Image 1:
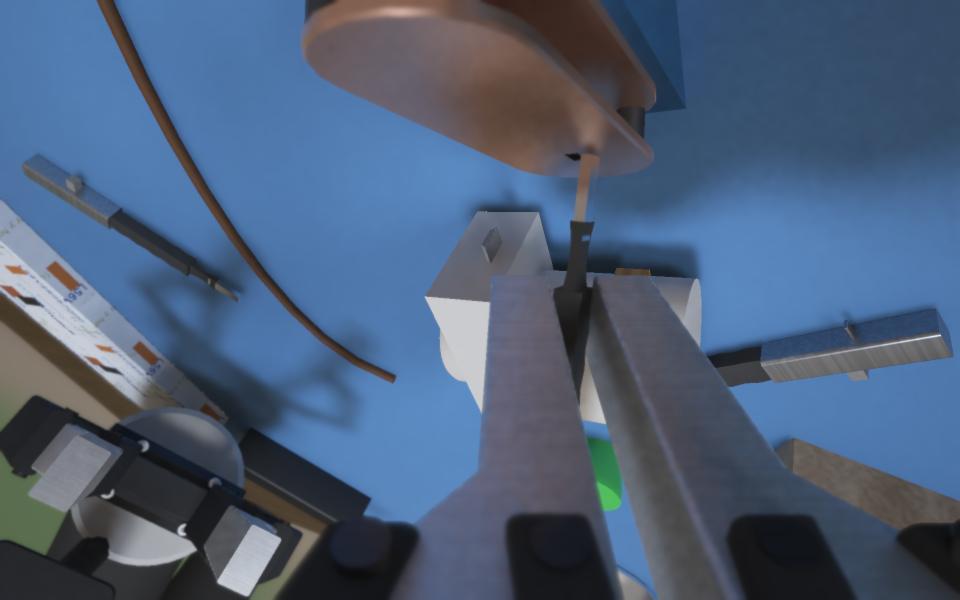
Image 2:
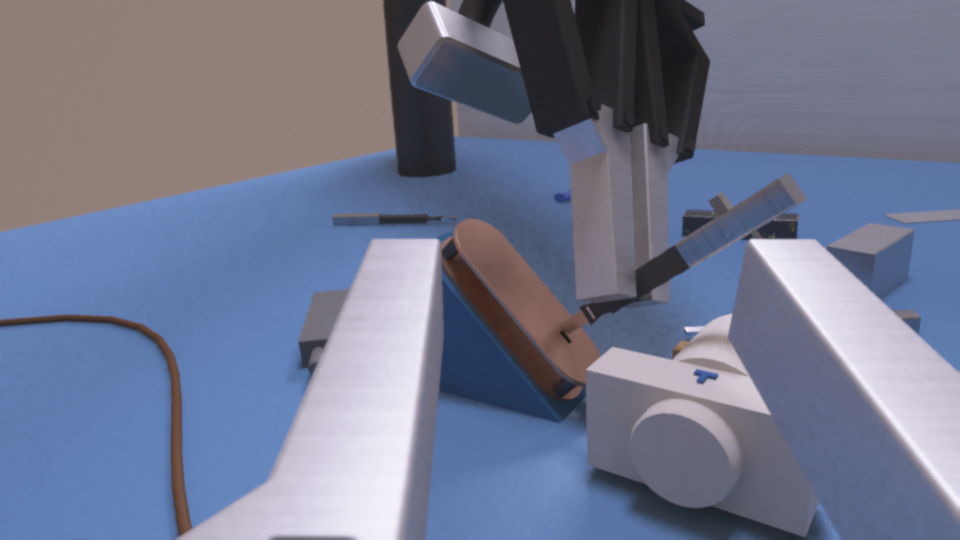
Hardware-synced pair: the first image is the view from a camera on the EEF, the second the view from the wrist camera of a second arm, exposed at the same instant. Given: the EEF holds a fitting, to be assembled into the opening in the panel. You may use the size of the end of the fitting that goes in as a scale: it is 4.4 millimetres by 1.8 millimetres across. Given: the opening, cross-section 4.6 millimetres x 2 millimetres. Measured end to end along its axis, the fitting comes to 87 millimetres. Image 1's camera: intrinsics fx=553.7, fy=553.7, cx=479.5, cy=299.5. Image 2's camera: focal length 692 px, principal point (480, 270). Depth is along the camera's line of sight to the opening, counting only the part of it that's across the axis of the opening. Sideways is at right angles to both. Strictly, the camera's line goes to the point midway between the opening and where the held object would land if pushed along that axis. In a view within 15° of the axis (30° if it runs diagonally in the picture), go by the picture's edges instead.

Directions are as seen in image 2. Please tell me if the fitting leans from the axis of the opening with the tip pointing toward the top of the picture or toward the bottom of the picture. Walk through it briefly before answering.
Tip at (566, 327)
50 mm back along its center line: (679, 258)
If it were straight, that would be at (674, 236)
The difference has a component of 19.7 px toward the bottom of the picture
At about 3.54 px/mm, that's 19.7 / 3.54 = 5.6 mm
Its back end leans asin(5.6 / 50) = 6° that way, so its tip points toward the top of the picture
So: Up
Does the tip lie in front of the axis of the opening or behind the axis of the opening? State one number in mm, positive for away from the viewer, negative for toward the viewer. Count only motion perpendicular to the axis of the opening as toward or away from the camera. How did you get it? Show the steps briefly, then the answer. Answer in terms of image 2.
Image 2: tip at (566, 327), opening at (565, 337)
Image 1: tip at (590, 155), opening at (575, 157)
Let g be the gap along the axis, d the offset away from image 2's camera, and s the offset downward in image 2
s ≈ -2.2 mm
In image 2 it looks 2.3 mm out along the axis: 0.81 g + 0.58 d = 2.3
In image 1 it looks 2.3 mm across the axis (right is positive): 0.94 d + 0.35 s = 2.3
Solving: g = 0.5 mm, d = 3.3 mm
So: 3.3
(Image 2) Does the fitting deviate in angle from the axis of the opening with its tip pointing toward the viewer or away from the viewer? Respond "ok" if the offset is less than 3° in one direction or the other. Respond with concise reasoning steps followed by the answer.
If it were straight, the fitting would be seen about 55° from end-on
It's seen about 48° from end-on
Its back end leans 55 - 48 = 7° toward the viewer, so its tip points away from the viewer
So: Away
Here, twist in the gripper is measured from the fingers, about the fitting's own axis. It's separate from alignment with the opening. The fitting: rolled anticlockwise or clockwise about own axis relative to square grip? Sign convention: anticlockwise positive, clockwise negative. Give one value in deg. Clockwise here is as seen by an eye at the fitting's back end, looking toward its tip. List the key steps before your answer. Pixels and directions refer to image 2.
Across its tip, its midline runs from (563, 321) to (570, 332)
Square in the fingers, that would run from (565, 321) to (568, 333)
So it's rolled about 26° anticlockwise
So: 26
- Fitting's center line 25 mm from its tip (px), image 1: (571, 311)
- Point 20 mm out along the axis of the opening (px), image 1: (570, 279)
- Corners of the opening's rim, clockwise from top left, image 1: (564, 154), (576, 153), (586, 159), (574, 160)
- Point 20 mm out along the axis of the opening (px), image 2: (605, 303)
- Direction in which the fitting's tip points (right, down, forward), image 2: [-0.55, 0.45, 0.71]
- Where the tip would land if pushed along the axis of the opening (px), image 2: (565, 328)
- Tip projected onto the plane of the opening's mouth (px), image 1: (590, 152)
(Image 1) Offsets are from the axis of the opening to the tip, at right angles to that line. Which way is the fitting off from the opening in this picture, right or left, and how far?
Right, 2.4 mm
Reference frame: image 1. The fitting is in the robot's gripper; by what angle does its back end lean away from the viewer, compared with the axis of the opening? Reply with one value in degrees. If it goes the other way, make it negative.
8
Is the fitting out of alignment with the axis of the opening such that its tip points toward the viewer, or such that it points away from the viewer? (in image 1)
Toward
